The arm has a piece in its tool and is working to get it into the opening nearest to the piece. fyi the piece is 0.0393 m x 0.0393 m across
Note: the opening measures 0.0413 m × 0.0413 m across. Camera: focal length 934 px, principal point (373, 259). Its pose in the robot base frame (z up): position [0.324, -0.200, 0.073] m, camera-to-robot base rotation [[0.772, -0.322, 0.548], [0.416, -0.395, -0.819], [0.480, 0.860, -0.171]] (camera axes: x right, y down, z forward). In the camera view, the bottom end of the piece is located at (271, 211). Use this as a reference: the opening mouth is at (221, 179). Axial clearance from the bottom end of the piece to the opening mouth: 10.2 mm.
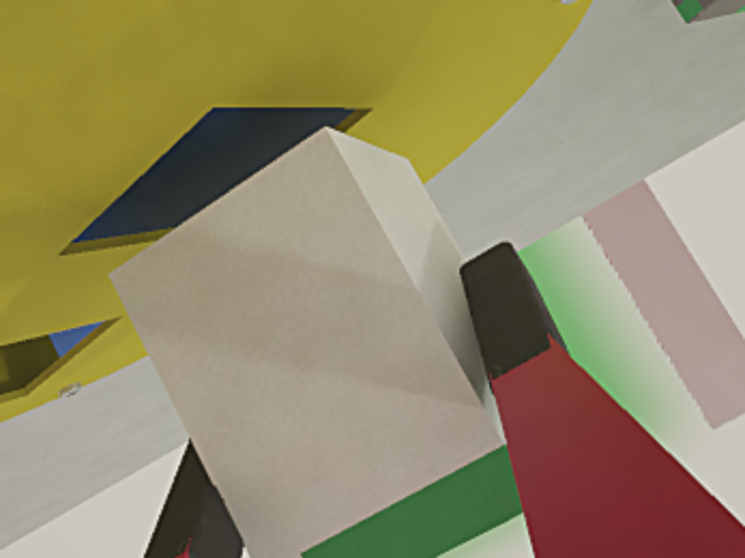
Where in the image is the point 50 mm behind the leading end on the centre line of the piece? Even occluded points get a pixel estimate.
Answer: (424, 494)

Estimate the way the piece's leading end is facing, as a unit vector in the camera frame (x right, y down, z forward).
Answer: [-0.48, -0.86, 0.17]

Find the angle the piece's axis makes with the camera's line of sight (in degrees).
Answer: 75°

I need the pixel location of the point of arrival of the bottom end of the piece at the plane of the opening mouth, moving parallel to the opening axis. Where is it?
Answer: (242, 157)

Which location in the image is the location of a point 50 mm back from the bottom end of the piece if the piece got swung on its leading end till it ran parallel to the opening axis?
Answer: (424, 494)

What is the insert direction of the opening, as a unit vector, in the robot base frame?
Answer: [0.00, 0.00, -1.00]

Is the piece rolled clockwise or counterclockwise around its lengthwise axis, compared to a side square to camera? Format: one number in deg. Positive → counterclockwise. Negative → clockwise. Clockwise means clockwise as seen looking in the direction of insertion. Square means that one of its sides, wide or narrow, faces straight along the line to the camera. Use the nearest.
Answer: +20

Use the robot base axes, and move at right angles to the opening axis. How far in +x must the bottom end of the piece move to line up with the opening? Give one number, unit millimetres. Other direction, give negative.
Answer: -1.8

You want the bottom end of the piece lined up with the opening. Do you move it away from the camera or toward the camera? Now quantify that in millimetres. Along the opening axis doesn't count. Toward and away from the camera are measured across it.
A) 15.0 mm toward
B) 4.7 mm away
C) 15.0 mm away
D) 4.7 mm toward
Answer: B

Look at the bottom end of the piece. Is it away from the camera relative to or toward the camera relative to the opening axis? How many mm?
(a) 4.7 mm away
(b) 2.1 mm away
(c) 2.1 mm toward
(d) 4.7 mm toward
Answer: d

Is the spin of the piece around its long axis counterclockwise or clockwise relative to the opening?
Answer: Clockwise

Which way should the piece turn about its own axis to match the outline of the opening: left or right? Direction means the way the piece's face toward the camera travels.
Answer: Left

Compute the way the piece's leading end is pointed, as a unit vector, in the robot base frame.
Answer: [0.00, 0.00, -1.00]

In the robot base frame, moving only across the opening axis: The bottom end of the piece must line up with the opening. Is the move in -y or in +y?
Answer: -y

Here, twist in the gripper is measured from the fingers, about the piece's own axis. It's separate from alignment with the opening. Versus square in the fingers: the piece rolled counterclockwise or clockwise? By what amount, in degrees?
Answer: Counterclockwise, 6°

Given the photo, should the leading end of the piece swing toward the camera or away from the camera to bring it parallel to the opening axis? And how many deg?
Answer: 0°

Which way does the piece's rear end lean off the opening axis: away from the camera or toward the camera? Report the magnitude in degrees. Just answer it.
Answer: 0°
